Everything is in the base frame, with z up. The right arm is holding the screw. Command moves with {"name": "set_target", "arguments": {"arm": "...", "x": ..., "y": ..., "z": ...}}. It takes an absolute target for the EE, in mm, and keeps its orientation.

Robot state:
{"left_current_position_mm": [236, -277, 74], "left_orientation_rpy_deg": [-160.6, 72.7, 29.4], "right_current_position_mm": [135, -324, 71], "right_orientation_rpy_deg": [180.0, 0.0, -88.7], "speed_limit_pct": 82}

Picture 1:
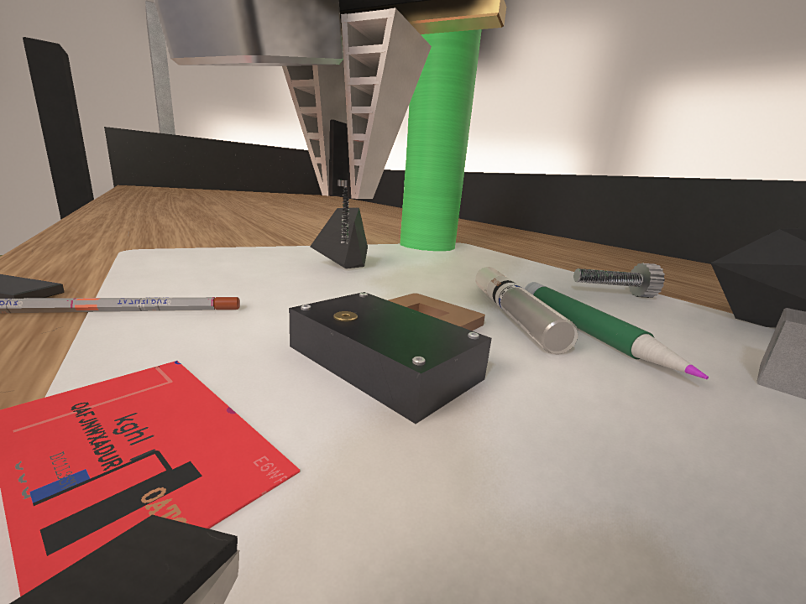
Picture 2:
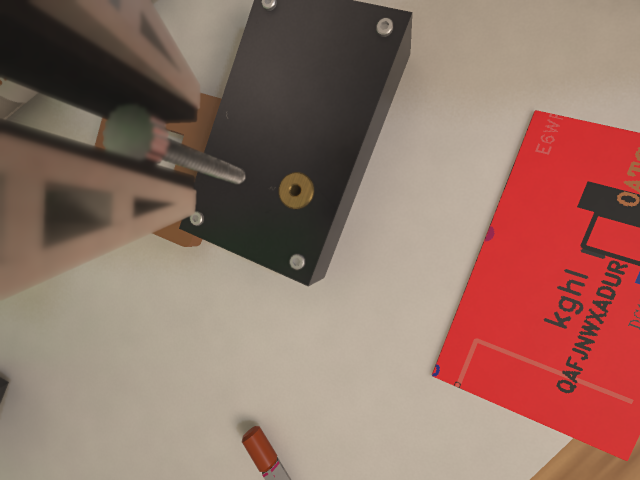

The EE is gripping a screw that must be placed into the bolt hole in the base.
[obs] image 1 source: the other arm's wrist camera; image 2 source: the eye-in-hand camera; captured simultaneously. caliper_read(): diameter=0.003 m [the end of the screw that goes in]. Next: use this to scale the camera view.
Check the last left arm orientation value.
[-160.6, 72.7, 29.4]

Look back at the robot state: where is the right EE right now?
[135, -324, 71]
